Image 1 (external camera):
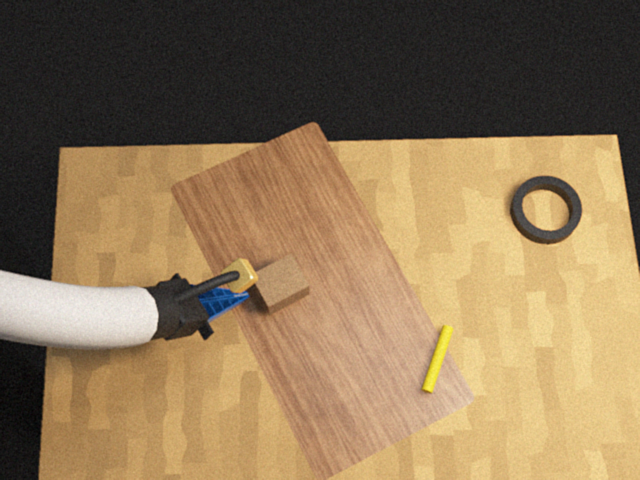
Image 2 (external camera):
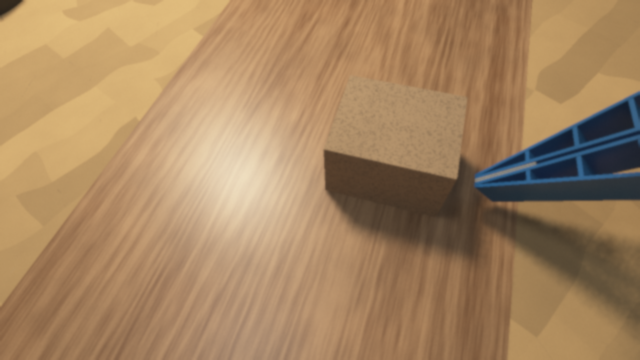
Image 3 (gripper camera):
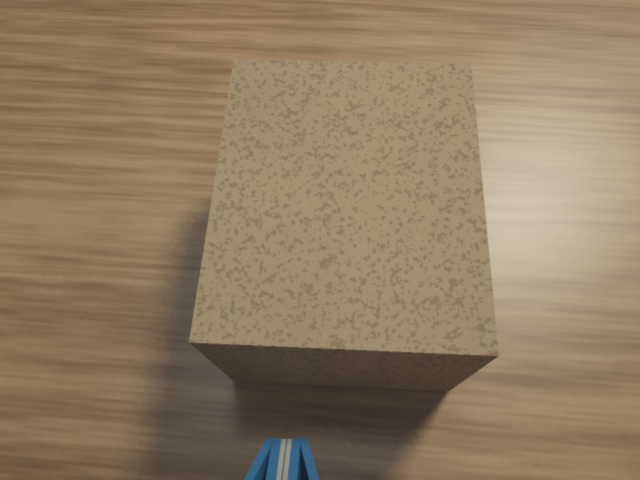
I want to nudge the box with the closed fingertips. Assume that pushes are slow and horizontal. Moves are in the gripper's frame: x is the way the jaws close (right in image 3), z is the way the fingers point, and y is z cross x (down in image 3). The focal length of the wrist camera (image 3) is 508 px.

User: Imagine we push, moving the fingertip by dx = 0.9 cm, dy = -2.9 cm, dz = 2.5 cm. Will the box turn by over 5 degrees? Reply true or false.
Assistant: false

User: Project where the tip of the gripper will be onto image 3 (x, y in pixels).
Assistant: (331, 300)

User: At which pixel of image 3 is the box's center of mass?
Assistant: (345, 231)
